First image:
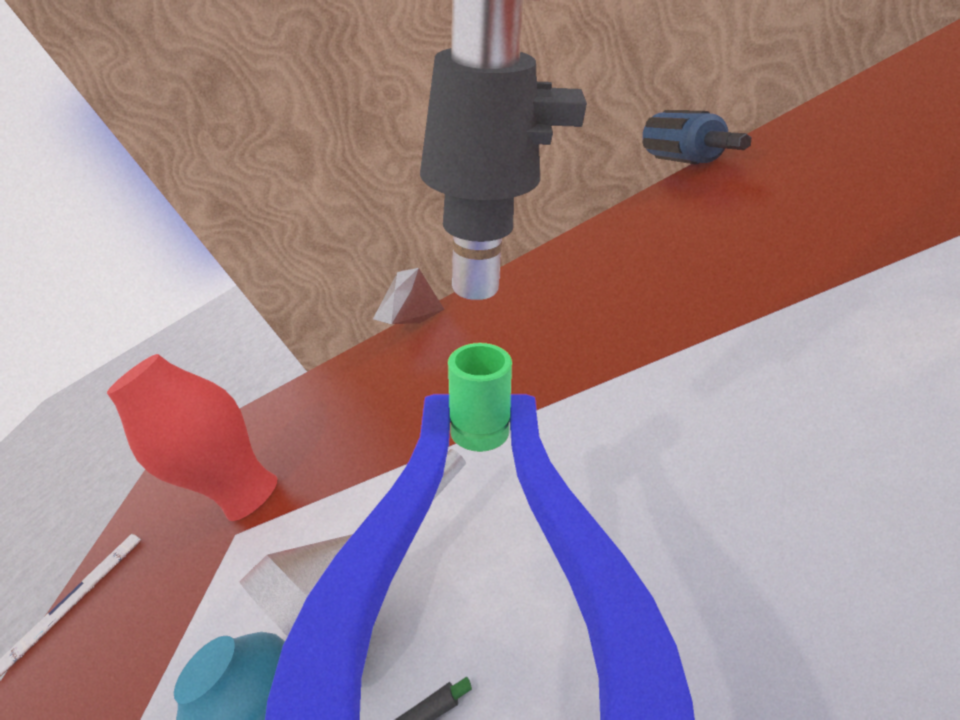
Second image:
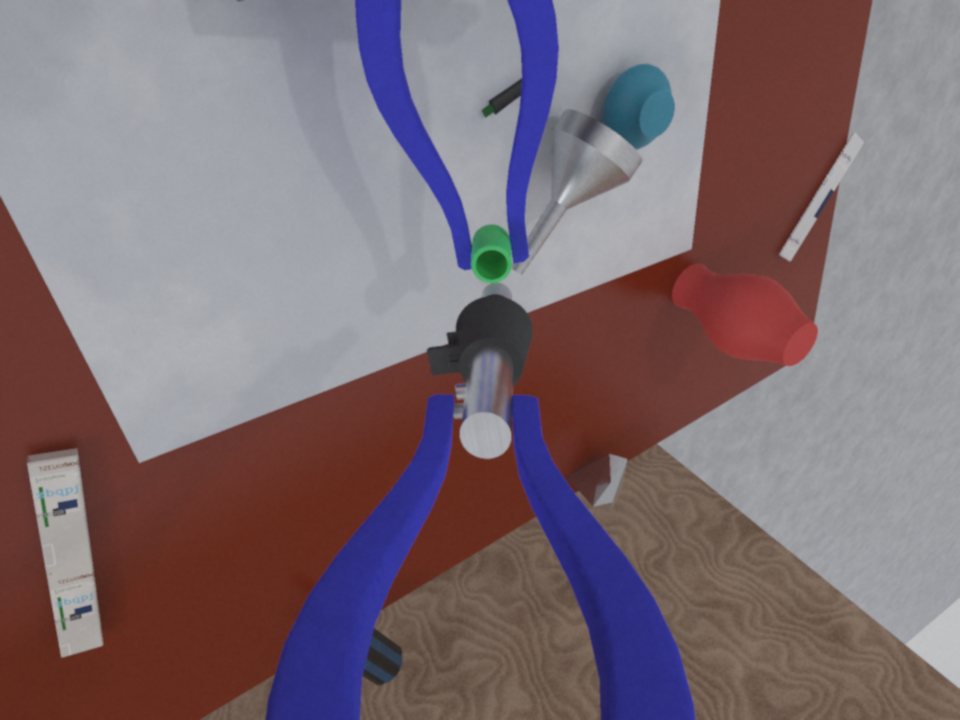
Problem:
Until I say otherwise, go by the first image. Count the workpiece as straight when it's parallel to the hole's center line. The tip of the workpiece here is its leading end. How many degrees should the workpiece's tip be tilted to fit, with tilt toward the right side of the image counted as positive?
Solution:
2°
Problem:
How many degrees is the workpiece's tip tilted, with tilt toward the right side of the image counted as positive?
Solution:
-2°
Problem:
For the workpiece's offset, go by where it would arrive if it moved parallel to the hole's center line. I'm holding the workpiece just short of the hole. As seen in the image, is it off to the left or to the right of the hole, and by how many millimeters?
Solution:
To the left, 1.0 mm
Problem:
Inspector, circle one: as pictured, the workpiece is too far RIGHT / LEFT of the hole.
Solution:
Left
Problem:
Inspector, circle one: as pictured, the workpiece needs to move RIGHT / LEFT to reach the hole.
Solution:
Right
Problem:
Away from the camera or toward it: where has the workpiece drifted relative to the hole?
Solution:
Away from it
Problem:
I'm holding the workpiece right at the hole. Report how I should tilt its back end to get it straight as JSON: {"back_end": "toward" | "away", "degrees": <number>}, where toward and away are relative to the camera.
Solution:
{"back_end": "away", "degrees": 2}
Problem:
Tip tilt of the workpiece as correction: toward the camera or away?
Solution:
As correction, the tip should be tilted 2° toward the camera.
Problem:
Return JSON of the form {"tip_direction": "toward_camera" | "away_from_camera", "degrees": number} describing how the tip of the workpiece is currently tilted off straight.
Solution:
{"tip_direction": "away_from_camera", "degrees": 2}
